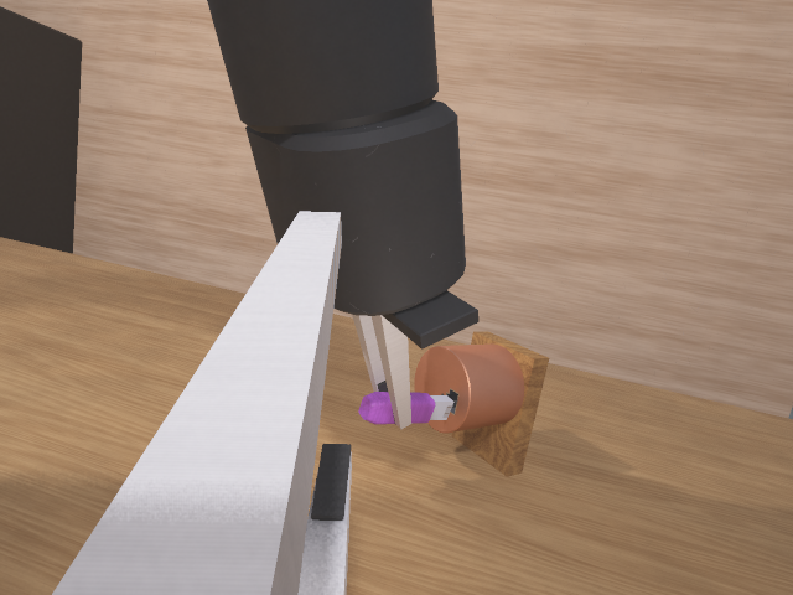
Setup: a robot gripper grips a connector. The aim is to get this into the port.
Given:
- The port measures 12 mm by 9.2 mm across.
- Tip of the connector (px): (447, 407)
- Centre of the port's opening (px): (452, 401)
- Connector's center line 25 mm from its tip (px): (412, 407)

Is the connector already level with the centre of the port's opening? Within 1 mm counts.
No
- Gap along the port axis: 0.60 cm
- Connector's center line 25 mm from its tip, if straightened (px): (411, 412)
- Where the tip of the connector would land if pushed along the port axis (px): (455, 406)
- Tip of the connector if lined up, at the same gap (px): (444, 402)

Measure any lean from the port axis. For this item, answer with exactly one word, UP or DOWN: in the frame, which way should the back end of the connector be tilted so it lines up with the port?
DOWN

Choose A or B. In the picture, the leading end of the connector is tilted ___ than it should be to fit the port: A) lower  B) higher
A

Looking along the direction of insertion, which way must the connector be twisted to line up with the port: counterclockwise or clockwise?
counterclockwise

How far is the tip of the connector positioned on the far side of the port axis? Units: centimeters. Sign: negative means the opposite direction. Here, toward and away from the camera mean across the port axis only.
-0.18

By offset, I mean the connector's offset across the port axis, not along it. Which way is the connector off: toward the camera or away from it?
Toward the camera, 1.8 mm.
